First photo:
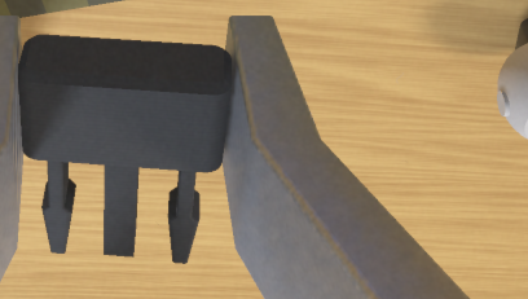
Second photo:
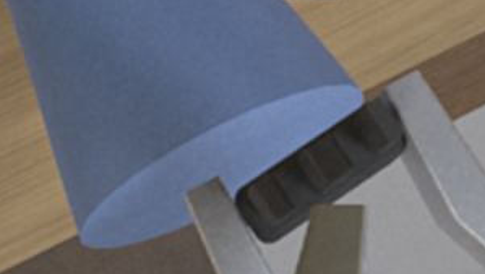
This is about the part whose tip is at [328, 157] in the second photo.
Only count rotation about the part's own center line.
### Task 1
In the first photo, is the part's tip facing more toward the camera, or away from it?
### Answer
away
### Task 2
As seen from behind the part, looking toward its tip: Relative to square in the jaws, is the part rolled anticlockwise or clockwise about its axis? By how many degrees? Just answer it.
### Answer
6 deg clockwise
